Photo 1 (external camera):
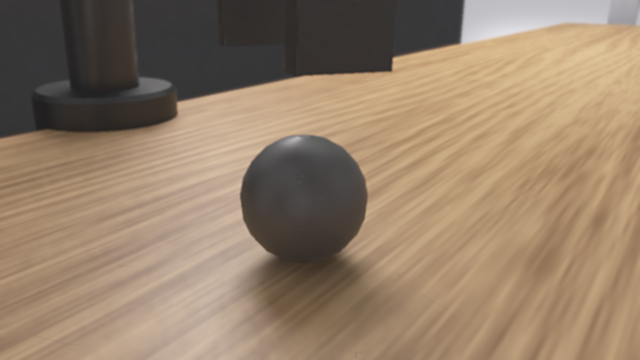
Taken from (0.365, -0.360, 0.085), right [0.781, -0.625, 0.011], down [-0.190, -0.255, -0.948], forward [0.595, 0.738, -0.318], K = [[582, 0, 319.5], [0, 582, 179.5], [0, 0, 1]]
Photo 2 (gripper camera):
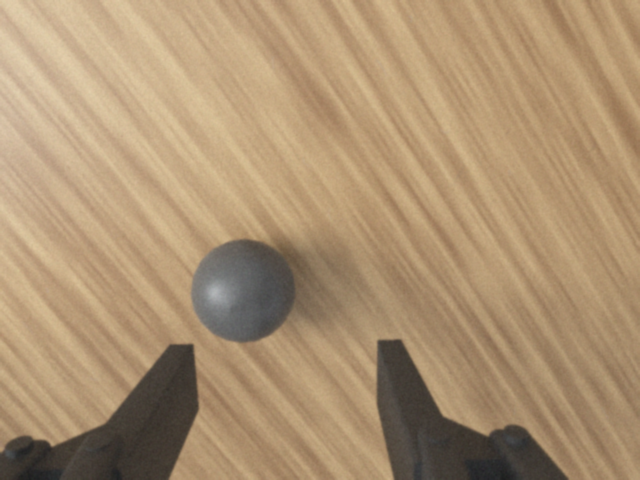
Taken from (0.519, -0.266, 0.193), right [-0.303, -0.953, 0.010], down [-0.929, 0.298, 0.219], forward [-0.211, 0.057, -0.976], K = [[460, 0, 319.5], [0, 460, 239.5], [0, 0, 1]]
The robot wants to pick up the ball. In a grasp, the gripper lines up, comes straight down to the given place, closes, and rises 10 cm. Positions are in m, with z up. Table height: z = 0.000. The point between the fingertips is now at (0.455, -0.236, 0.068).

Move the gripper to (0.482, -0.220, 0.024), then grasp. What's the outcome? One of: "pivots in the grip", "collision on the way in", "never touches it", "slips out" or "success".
success

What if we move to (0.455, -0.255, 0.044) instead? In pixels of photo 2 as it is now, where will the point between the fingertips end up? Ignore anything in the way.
(342, 326)

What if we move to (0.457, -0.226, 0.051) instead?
(258, 353)
